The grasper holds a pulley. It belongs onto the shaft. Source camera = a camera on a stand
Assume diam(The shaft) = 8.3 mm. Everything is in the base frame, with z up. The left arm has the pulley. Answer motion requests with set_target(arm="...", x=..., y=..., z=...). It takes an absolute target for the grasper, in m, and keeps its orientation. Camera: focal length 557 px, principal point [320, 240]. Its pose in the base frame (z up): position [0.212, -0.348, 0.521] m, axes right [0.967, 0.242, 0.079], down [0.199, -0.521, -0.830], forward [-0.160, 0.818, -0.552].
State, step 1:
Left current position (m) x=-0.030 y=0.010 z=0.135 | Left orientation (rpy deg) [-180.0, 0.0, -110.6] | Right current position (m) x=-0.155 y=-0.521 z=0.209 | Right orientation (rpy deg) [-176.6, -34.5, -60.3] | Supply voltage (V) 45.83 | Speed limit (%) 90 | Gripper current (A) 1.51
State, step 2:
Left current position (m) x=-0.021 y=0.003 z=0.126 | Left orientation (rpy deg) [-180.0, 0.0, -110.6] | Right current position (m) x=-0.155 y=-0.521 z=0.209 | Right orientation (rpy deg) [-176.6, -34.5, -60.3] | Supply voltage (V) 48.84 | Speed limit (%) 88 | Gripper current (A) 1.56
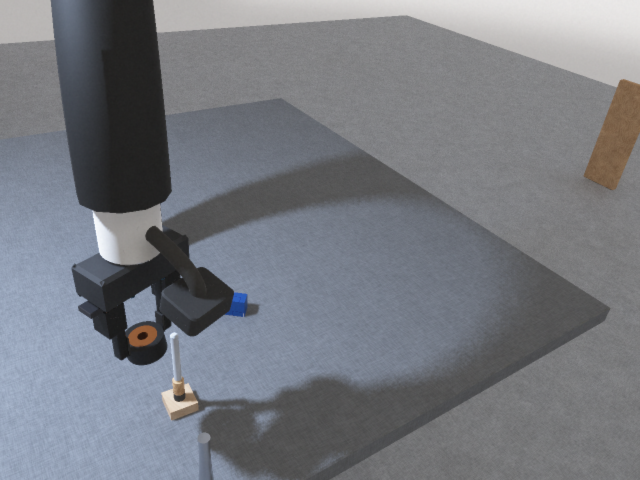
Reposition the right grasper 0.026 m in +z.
set_target(arm="right", x=-0.155, y=-0.521, z=0.235)

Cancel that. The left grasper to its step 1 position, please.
set_target(arm="left", x=-0.030, y=0.010, z=0.135)
